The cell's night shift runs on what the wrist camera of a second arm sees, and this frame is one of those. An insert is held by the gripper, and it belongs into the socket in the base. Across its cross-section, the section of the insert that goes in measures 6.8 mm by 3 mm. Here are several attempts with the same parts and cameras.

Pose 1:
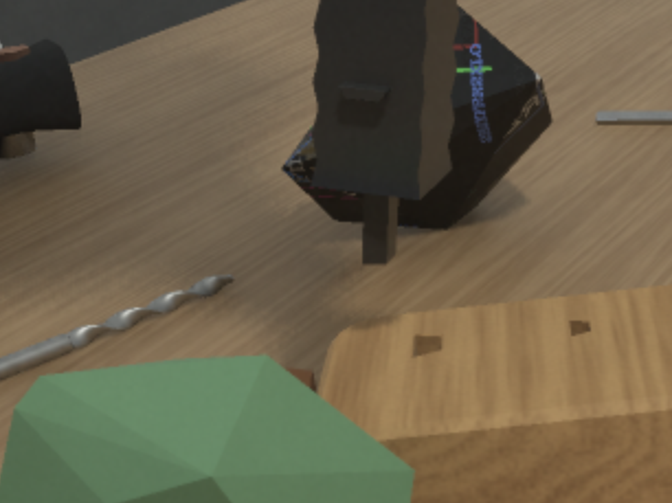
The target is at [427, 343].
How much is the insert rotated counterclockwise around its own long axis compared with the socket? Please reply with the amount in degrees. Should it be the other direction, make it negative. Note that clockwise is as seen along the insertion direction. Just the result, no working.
-14
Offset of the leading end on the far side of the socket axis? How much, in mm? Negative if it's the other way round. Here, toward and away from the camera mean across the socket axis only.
+1.9
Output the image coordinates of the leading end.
[380, 258]
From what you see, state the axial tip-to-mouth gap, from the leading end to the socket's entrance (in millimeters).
12.4 mm

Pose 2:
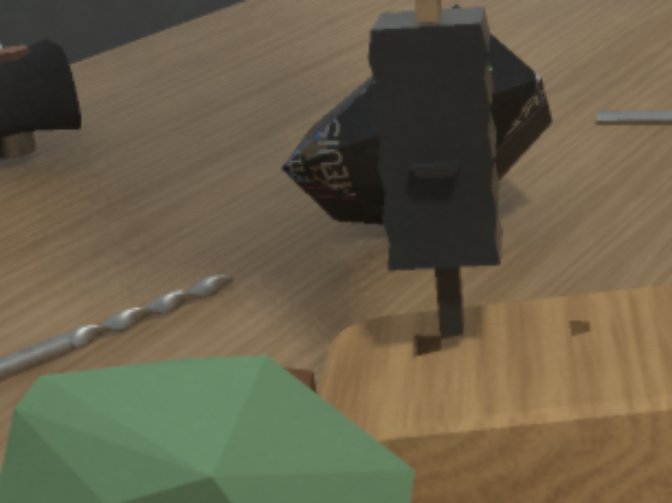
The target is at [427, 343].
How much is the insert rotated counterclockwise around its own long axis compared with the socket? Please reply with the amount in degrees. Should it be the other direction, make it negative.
-2
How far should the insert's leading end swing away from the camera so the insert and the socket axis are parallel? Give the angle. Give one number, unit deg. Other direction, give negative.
+2
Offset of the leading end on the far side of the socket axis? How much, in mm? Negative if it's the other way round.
-1.8
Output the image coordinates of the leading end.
[453, 330]
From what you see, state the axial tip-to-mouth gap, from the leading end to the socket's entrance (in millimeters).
2.2 mm

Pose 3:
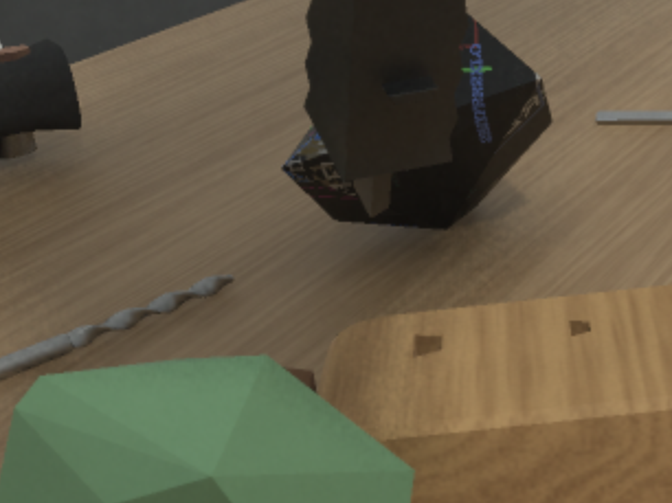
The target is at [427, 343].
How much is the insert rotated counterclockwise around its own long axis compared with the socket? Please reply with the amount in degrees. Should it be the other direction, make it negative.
+23
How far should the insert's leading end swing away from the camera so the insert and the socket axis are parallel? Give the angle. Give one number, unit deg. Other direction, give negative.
-25
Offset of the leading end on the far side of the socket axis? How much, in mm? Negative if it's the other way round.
+2.4
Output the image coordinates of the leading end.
[372, 199]
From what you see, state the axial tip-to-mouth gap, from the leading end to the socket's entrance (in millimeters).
20.3 mm

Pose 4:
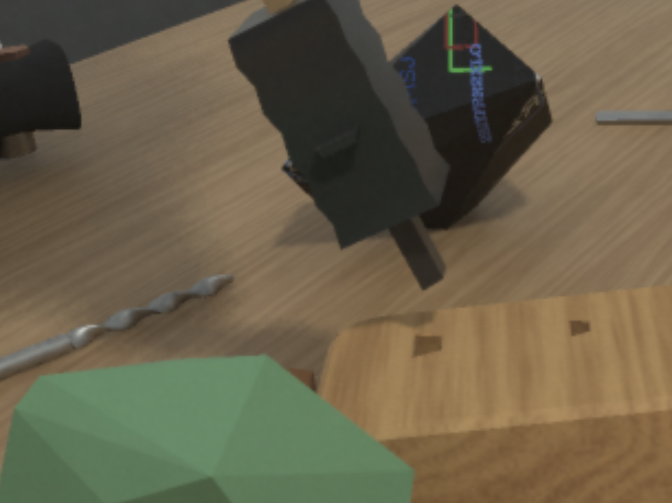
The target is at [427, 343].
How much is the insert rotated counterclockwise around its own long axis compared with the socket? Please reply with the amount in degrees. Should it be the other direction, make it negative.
-5
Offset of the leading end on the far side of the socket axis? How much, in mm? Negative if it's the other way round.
+3.8
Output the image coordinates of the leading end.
[435, 277]
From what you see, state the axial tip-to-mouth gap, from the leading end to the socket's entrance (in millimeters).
7.9 mm

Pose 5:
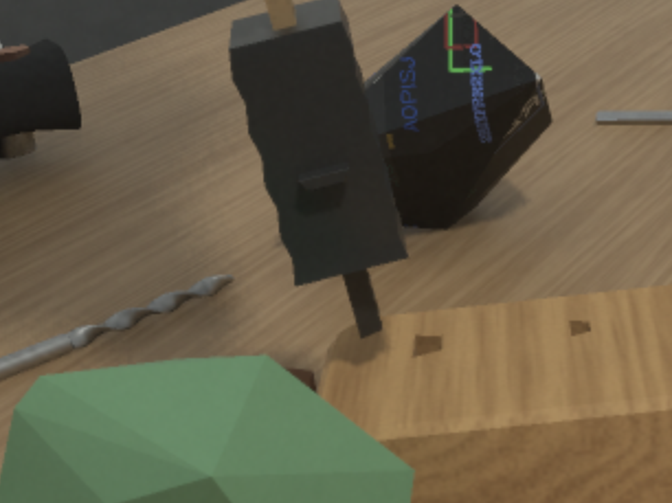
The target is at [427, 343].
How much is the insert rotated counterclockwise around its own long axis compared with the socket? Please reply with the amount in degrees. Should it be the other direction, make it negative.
+7
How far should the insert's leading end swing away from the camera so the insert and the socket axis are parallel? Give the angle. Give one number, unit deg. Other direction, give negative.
-3
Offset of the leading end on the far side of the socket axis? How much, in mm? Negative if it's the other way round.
-4.4
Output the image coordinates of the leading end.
[370, 325]
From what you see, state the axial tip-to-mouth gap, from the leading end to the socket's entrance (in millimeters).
5.5 mm

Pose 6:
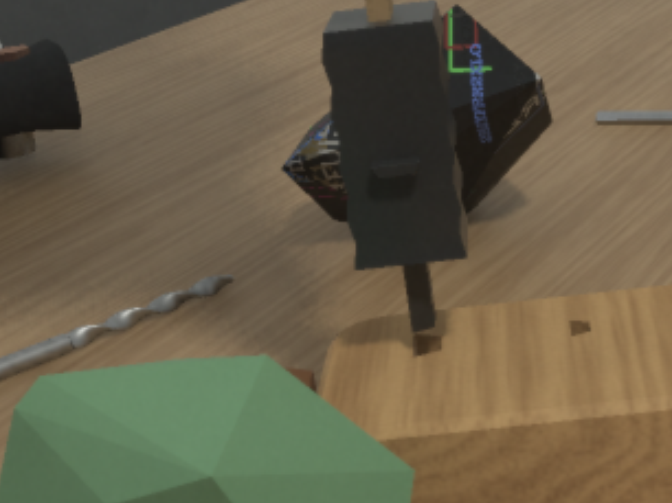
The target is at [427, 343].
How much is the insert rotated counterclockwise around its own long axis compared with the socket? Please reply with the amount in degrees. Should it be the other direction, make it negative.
0
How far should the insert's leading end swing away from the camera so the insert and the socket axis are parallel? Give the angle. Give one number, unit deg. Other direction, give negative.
0
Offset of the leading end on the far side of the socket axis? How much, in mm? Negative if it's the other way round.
0.0
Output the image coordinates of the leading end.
[424, 322]
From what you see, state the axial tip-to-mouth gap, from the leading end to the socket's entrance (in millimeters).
3.1 mm
